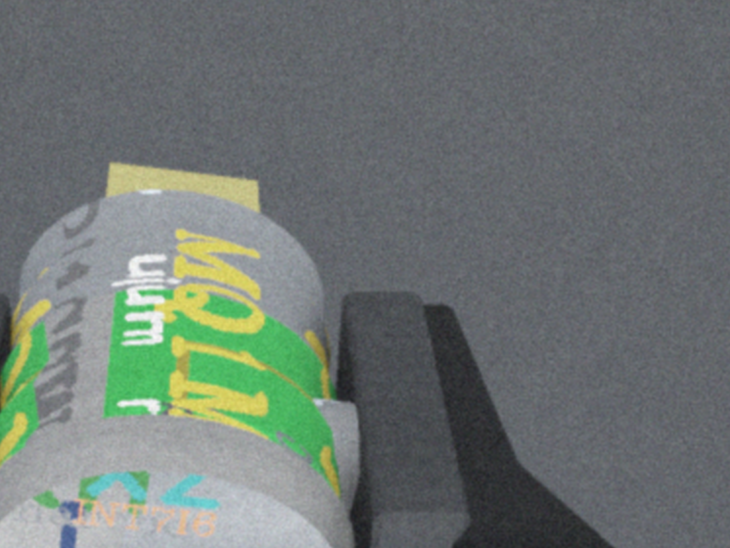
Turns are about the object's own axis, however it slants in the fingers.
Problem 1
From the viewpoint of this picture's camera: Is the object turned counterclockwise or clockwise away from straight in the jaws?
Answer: clockwise
